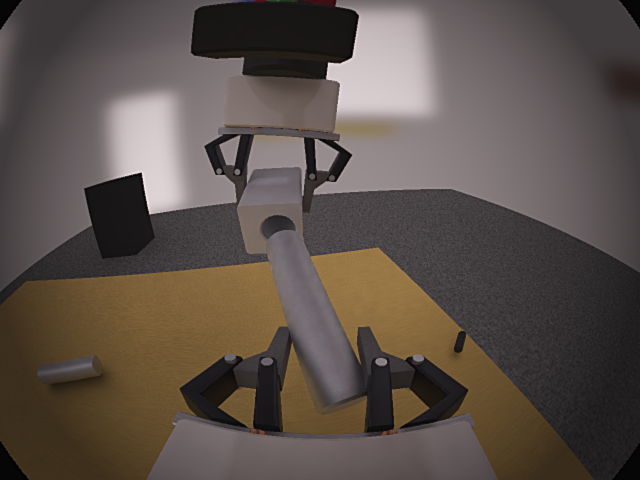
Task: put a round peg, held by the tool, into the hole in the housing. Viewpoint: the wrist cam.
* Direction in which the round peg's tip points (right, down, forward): [-0.33, -0.61, 0.72]

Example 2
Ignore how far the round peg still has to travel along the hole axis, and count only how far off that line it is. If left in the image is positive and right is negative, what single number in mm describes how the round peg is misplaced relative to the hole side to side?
-4.7 mm
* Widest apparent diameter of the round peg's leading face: 33 px
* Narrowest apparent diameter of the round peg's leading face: 25 px
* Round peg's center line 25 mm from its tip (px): [293, 270]
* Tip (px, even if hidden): [284, 243]

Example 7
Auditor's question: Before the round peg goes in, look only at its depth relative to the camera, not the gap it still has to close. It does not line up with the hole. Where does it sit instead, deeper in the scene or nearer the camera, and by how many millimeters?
Nearer the camera, 2.5 mm

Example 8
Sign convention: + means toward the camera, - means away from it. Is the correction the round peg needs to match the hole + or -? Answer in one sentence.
The correction is -.
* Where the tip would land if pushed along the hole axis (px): [285, 228]
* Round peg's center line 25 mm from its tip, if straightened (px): [282, 271]
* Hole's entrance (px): [278, 230]

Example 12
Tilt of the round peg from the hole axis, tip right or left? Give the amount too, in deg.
15° left

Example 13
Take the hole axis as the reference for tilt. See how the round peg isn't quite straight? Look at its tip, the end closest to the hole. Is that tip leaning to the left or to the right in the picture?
Left
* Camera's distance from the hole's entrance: 17.3 cm
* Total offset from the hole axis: 5.3 mm
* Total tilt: 15°
